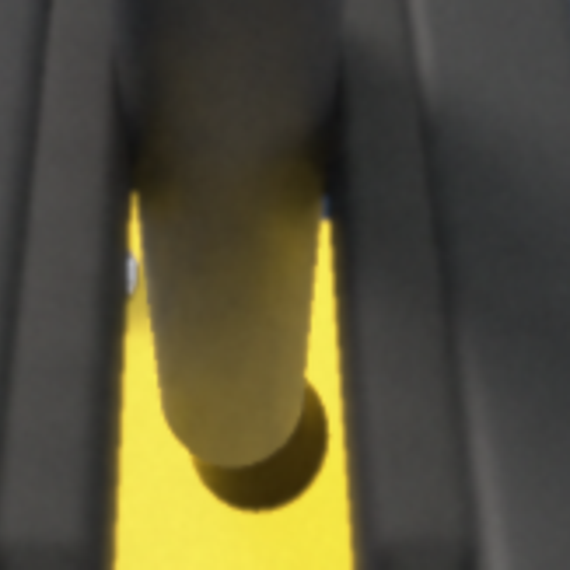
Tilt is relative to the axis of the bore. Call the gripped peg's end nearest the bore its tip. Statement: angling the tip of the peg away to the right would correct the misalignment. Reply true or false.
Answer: true
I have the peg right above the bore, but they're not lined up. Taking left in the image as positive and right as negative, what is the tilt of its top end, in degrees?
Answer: -8°
